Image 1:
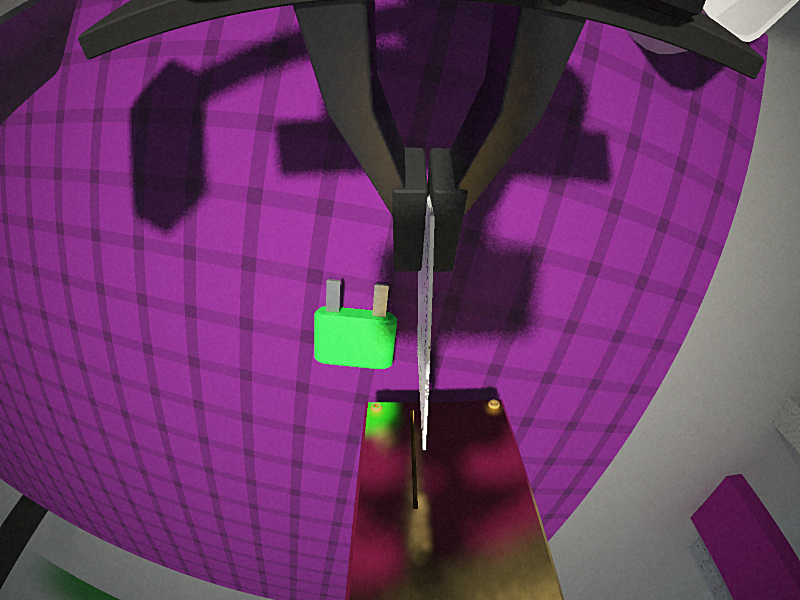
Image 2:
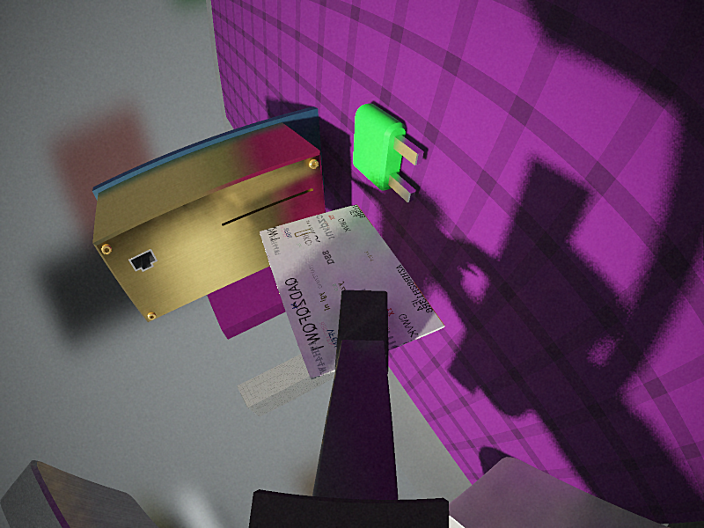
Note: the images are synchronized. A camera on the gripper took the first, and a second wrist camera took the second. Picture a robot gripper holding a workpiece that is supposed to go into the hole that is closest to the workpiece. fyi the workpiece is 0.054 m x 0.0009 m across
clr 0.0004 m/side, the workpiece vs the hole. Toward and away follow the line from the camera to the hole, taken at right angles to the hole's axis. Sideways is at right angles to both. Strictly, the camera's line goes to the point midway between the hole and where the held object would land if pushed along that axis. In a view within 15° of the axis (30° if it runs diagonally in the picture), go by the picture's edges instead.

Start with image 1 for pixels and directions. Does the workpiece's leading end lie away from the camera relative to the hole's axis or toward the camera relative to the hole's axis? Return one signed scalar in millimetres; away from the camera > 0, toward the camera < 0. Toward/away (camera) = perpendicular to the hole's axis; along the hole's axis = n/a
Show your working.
Image 1: tip at [421, 394], hole at [413, 453]
Image 2: tip at [309, 217], hole at [268, 206]
Let g be the gap along the axis, d the offset away from image 1's camera, and s the offset to the right in image 1
s ≈ 2.4 mm
In image 1 it looks 23.9 mm out along the axis: 0.68 g + 0.73 d - 0.01 s = 23.9
In image 2 it looks 13.4 mm across the axis (right is positive): 0.92 d - 0.39 s = 13.4
Solving: g = 18.5 mm, d = 15.6 mm
So: 15.6
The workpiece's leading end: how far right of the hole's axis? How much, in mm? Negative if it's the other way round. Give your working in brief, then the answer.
Tip at [421, 394], hole at [413, 453]
Gap along the axis ≈ 18.5 mm
Pushed straight in, it lands at [420, 428]
Its miss has a component of 5.7 px right
Scale that way ≈ 2.41 px/mm
Offset = 5.7 / 2.41 = 2.4 mm
So: 2.4
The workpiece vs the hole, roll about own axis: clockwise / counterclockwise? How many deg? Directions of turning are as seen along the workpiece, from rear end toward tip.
0 deg
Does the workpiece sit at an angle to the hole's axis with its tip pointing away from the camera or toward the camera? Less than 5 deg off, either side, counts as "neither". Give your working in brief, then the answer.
If it were straight, the workpiece would be seen about 52° from end-on
It's seen about 42° from end-on
Its rear end leans 52 - 42 = 10° toward the camera, so its tip points away from the camera
So: Away
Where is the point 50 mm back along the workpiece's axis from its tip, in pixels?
[423, 289]
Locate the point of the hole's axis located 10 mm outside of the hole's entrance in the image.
[413, 436]
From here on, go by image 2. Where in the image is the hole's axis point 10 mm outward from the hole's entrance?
[275, 215]
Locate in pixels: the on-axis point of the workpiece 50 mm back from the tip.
[344, 284]
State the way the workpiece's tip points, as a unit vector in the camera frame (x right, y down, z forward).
[-0.38, -0.65, 0.65]
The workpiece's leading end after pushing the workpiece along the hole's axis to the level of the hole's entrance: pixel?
[294, 201]
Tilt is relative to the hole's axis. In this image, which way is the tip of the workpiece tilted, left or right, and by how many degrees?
Right, 9 degrees
